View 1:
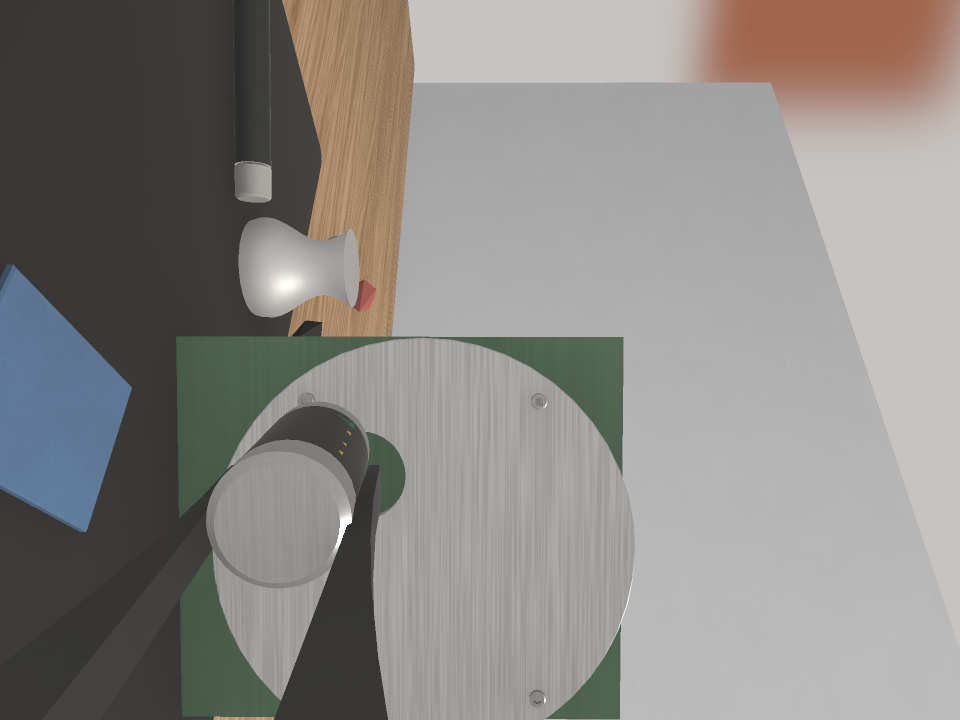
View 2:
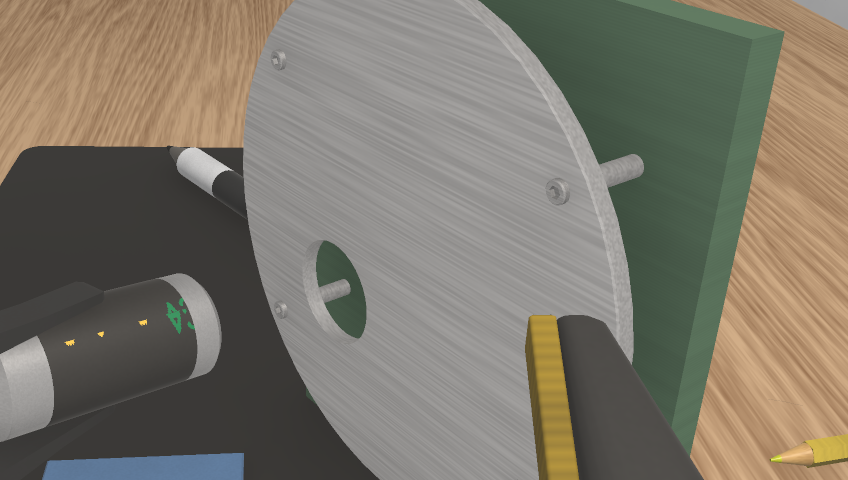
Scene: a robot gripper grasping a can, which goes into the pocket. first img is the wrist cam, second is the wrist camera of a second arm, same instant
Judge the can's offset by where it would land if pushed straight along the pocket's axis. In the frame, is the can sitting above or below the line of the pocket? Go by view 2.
Above
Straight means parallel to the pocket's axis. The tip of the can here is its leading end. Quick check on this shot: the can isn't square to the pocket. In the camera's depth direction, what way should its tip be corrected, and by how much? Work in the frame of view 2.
Toward the camera, 7°
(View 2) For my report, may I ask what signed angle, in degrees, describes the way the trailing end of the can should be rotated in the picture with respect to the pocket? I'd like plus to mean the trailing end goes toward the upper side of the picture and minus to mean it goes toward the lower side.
-2°
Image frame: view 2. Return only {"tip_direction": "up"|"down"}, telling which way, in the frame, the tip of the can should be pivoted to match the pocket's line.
{"tip_direction": "up"}
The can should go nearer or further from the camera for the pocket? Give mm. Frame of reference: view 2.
Nearer, 14.7 mm.
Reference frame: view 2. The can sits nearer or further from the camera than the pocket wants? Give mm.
Further, 14.7 mm.
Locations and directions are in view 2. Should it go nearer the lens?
Yes
